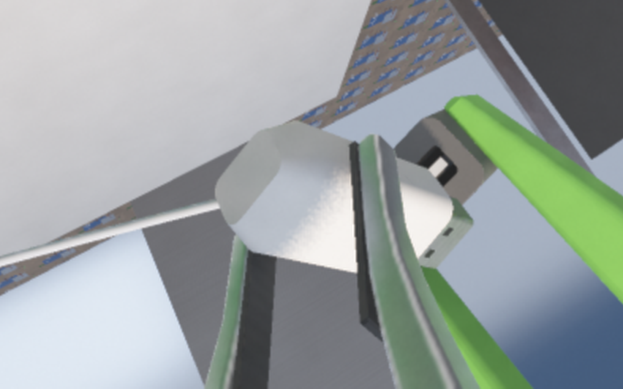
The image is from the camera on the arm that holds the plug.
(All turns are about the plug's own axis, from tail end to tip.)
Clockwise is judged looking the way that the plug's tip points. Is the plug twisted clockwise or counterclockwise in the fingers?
counterclockwise
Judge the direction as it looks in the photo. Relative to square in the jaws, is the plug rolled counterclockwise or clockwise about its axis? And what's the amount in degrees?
13° counterclockwise
